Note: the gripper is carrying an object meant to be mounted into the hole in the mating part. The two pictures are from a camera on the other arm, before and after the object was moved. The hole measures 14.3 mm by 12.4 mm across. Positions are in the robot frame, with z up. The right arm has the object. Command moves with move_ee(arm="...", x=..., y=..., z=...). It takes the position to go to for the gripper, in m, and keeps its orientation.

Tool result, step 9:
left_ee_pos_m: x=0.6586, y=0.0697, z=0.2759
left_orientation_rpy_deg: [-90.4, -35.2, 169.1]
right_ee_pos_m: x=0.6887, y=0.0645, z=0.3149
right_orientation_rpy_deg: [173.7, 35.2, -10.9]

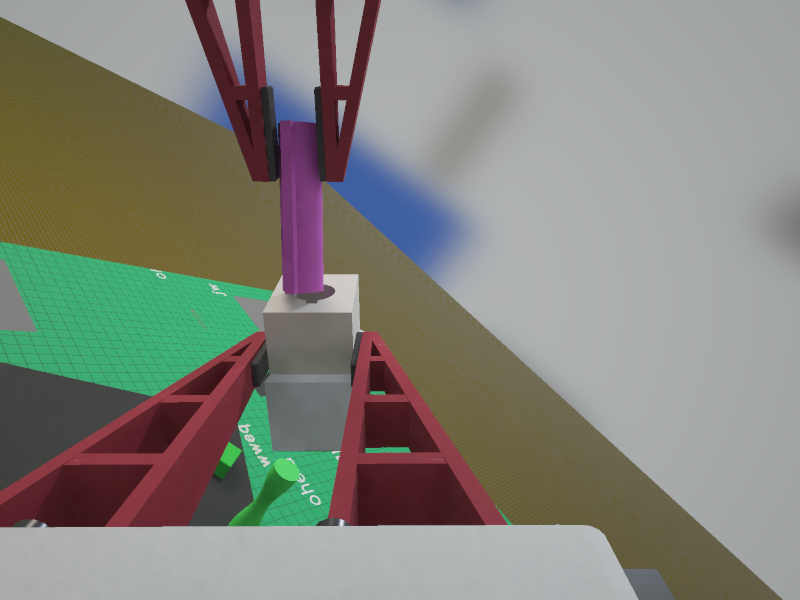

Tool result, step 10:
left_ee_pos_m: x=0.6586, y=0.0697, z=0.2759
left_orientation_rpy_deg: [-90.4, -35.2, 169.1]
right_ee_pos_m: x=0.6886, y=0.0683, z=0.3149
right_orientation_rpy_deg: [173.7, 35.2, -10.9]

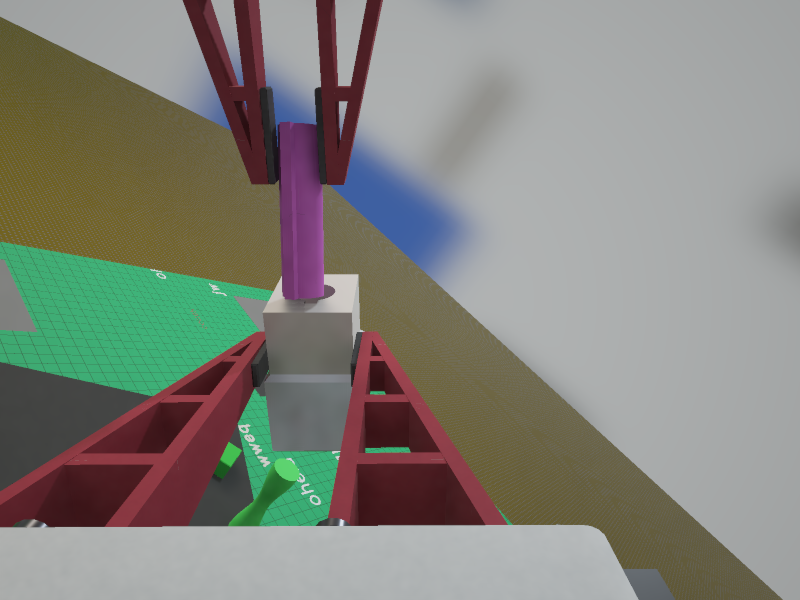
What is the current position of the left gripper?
x=0.6586, y=0.0697, z=0.2759
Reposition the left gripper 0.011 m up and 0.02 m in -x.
move_ee(arm="left", x=0.6386, y=0.0697, z=0.2869)
